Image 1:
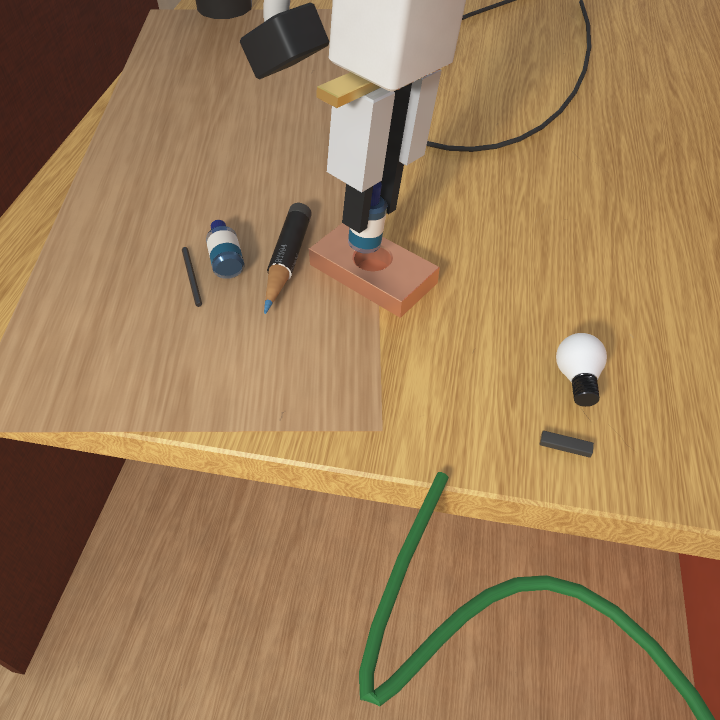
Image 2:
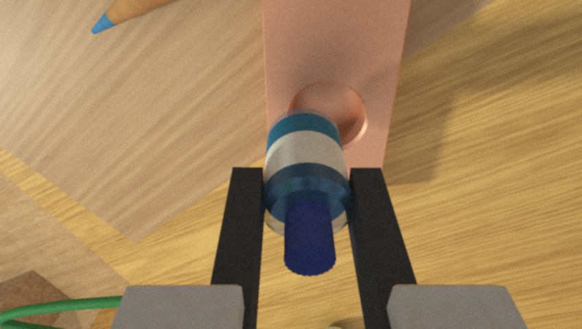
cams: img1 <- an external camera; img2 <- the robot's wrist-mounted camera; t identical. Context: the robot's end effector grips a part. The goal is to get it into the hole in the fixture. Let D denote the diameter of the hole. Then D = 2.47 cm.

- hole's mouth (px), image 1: (372, 257)
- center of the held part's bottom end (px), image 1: (364, 244)
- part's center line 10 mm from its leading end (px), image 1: (365, 232)
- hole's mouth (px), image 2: (327, 118)
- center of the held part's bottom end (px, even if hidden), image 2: (303, 135)
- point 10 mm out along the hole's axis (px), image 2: (326, 133)
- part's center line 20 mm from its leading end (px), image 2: (305, 178)
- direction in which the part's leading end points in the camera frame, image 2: [-0.01, -0.62, 0.78]
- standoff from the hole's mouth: 14.6 mm
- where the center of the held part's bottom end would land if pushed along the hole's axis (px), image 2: (306, 113)
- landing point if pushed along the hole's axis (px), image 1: (364, 261)

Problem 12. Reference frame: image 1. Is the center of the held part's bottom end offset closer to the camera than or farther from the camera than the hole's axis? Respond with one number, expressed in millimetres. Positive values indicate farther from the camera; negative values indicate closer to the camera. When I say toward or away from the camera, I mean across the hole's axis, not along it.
-4.5

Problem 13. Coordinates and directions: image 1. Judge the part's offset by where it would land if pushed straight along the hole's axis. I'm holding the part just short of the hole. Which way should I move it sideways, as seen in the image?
Right.

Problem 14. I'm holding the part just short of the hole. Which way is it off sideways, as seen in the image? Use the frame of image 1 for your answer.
Left.

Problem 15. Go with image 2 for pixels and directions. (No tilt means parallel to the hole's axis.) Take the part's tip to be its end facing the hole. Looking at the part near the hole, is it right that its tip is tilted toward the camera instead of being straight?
Yes
